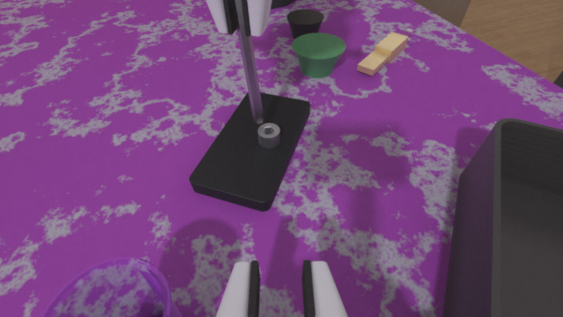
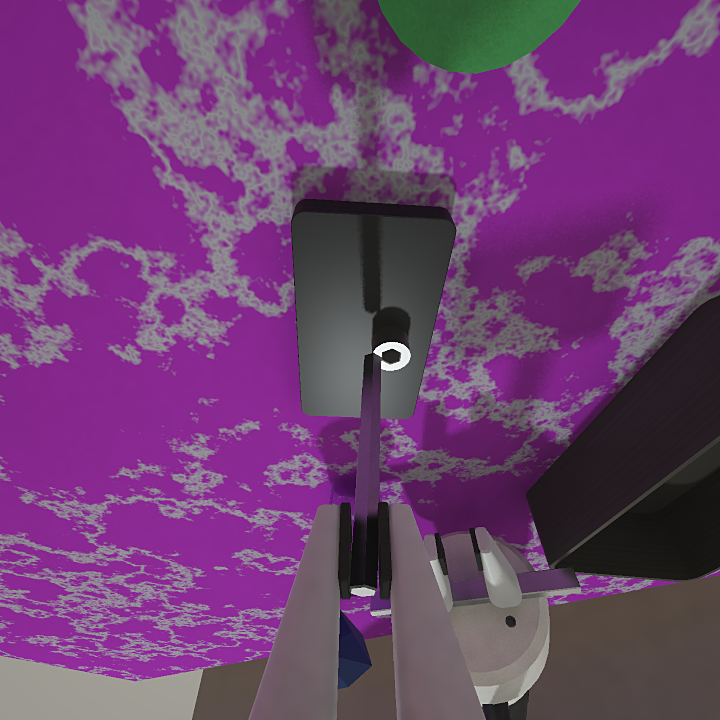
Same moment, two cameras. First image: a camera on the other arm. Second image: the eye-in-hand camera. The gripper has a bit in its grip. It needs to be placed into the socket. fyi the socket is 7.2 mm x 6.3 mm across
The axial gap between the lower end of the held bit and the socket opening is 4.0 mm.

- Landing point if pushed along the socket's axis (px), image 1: [259, 125]
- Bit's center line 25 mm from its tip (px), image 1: [253, 86]
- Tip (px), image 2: [372, 358]
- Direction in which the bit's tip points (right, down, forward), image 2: [0.05, -0.67, 0.74]
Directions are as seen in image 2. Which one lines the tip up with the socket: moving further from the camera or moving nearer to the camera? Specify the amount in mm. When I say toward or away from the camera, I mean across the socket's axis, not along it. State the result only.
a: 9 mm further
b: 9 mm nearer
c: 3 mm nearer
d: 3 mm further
d
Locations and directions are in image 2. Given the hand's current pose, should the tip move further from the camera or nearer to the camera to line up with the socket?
Further
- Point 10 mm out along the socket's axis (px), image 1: [267, 117]
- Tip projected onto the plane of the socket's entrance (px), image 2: [372, 351]
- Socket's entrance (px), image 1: [268, 130]
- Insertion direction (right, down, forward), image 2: [0.00, -0.67, 0.74]
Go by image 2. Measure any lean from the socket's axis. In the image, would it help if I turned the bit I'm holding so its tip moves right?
No
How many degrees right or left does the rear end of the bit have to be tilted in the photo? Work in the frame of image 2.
3° right.
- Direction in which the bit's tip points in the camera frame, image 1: [0.08, 0.68, 0.73]
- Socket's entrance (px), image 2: [391, 356]
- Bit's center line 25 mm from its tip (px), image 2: [370, 415]
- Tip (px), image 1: [259, 121]
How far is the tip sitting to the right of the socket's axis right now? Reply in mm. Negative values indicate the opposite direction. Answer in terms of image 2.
-7
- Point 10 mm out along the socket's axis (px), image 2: [393, 376]
